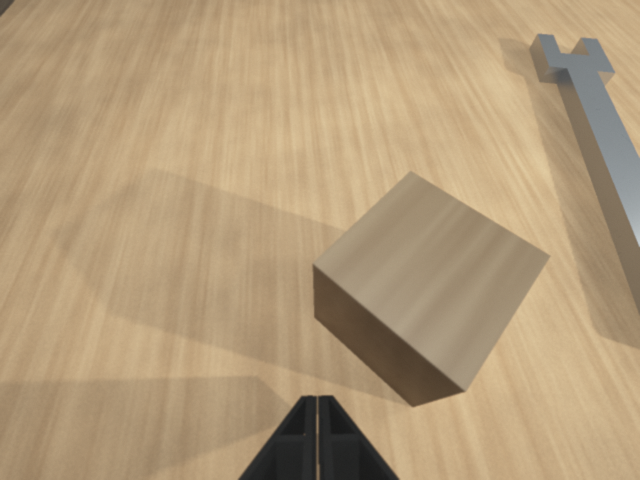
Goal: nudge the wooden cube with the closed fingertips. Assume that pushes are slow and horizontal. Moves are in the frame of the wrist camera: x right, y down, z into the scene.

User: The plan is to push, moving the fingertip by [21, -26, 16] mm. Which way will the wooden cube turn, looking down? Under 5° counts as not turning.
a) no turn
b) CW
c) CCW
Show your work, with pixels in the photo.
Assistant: The push goes from [317, 410] to [377, 311].
In the photo, it goes mostly up.
The center of mass is at [411, 292]. Projected to the push's height, it's at [401, 307].
The push's line passes left of the center of mass.
Pushing up, left of the center of mass, turns it clockwise.
Answer: b
